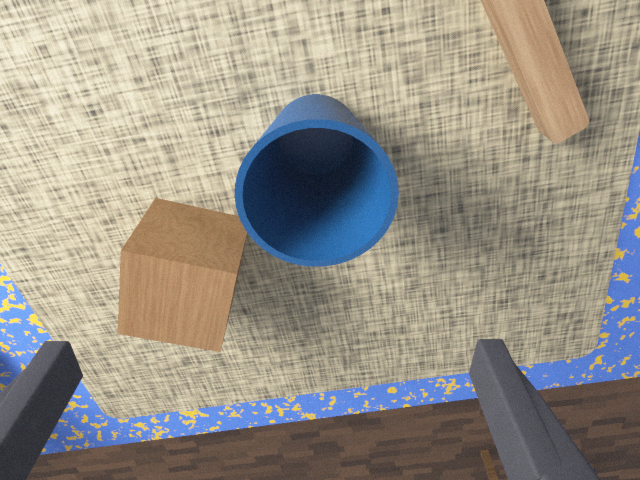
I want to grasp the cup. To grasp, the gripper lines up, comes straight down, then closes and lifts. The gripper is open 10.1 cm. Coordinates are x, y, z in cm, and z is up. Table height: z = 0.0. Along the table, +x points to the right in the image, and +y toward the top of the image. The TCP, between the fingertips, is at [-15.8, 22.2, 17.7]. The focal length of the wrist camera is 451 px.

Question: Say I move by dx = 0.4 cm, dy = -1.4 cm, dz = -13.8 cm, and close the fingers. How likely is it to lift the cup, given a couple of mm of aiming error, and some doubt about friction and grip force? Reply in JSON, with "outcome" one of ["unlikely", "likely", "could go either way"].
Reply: {"outcome": "likely"}

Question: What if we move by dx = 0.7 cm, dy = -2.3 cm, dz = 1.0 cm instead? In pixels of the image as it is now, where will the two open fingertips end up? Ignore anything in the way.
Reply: [113, 449] and [495, 447]
